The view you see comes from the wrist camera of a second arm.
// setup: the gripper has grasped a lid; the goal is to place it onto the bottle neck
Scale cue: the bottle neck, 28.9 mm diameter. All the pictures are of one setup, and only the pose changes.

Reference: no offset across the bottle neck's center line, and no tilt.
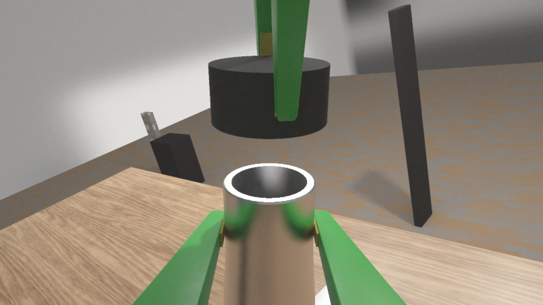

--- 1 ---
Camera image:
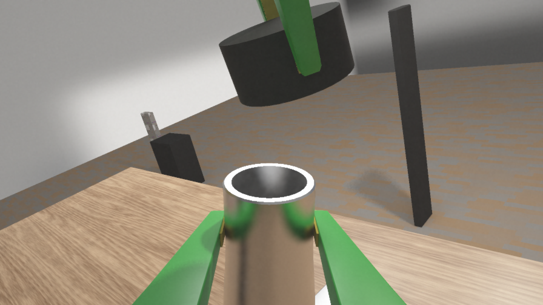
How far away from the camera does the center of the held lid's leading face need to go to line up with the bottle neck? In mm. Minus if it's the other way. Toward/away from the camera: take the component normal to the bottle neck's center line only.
-1
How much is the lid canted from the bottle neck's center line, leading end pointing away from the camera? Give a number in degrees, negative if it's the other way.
4
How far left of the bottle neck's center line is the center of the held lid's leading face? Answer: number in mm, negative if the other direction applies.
-8
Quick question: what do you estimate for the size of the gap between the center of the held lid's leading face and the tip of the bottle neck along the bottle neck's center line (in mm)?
31

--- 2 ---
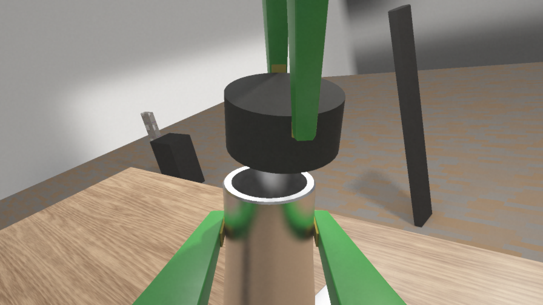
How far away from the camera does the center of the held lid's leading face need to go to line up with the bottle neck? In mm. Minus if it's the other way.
0
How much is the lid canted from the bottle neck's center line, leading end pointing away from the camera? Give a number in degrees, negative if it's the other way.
9
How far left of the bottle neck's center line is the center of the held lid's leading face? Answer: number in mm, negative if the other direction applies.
-4
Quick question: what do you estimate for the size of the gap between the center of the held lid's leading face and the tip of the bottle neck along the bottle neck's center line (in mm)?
12

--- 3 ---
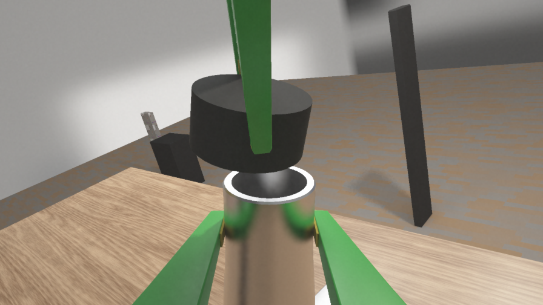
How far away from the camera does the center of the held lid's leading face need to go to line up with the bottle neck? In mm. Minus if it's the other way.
1
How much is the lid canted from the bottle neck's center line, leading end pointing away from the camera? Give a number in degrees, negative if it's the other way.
6
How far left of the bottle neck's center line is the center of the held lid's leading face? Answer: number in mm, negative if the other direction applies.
7
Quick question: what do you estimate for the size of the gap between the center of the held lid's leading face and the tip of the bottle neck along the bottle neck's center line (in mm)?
12

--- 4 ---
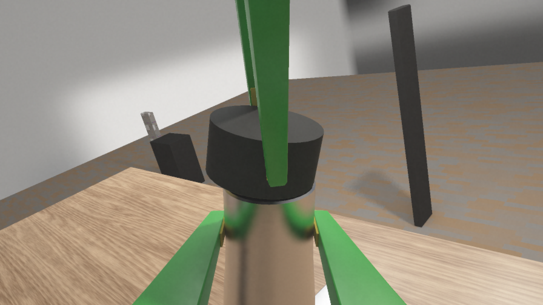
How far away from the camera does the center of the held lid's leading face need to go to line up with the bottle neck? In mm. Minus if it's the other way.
-1
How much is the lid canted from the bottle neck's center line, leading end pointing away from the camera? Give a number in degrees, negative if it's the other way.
1
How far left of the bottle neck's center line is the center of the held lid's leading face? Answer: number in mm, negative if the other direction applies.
3
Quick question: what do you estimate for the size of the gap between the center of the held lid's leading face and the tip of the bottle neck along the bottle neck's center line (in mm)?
2

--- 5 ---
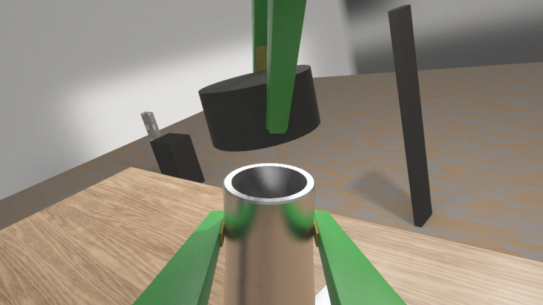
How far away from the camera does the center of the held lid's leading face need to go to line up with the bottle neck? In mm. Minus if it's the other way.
-4
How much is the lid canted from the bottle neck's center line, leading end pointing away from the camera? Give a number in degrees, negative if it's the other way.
-3
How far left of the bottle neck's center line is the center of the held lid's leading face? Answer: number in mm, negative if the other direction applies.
1
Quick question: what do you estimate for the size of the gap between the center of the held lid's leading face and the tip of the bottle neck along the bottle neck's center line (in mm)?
15

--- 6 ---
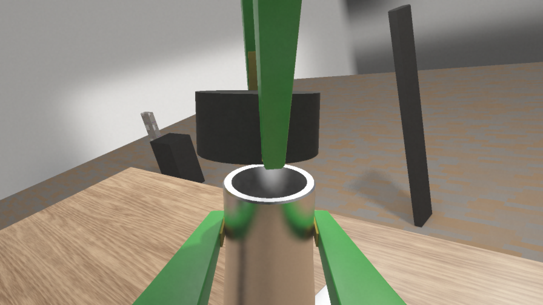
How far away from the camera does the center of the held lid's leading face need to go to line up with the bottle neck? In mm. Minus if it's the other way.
8
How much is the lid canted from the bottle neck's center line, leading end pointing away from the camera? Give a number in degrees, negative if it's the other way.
-10
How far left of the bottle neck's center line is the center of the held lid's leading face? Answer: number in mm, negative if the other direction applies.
3
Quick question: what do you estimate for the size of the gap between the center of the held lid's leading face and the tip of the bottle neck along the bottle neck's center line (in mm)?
13

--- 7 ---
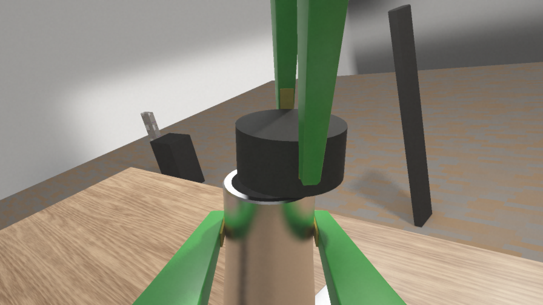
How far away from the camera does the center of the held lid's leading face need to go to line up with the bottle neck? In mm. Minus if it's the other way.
-3
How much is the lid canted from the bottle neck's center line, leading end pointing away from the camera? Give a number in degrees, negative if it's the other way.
0
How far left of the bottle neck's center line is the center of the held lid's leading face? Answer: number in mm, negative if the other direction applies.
-6
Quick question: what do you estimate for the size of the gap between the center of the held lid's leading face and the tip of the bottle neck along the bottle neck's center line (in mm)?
1
